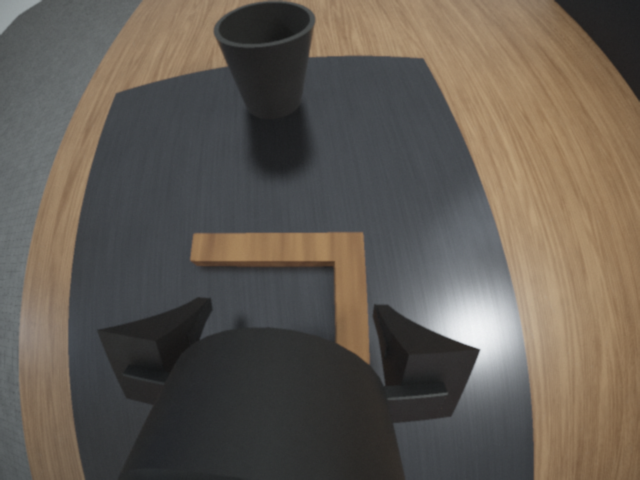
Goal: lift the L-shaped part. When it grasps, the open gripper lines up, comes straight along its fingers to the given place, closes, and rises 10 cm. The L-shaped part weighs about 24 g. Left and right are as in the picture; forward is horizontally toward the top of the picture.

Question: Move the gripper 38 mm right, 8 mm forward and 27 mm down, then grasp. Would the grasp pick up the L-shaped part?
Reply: Yes.

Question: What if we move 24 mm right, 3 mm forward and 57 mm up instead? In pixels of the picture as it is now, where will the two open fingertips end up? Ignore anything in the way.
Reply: (229, 268) and (481, 273)

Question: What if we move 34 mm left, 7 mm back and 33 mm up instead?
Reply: (110, 300) and (294, 317)
